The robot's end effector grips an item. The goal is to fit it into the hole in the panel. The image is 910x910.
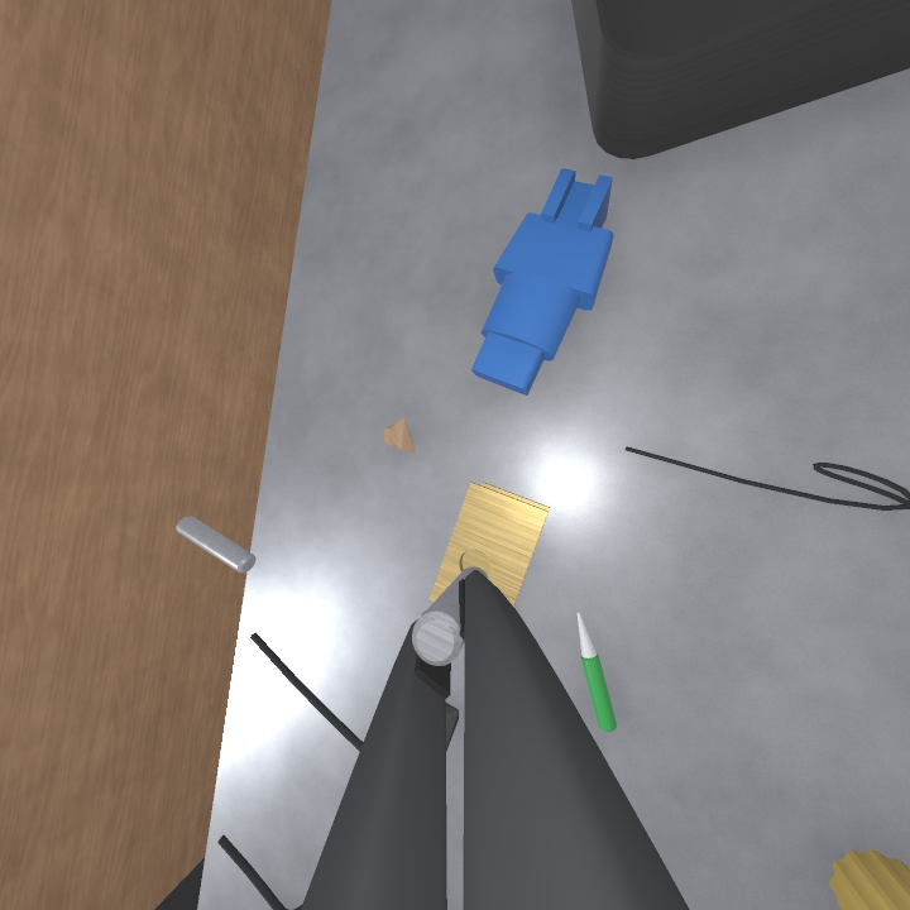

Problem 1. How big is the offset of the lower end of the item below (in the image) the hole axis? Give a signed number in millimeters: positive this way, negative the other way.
3.8
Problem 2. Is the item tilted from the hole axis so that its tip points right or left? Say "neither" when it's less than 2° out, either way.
left
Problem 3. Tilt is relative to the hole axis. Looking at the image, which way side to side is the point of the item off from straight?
Left
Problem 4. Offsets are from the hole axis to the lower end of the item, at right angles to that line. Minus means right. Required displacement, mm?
4.0 mm
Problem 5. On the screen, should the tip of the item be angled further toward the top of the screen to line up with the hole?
Yes
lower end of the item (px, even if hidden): (474, 581)
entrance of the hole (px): (474, 564)
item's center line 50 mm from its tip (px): (450, 617)
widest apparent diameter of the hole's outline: 32 px
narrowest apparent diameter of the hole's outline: 29 px
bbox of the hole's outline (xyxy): [459, 549, 489, 580]
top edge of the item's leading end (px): (474, 570)
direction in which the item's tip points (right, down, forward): [0.20, 0.12, 0.97]
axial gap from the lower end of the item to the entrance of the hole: 15.7 mm
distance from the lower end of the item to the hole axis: 5.5 mm
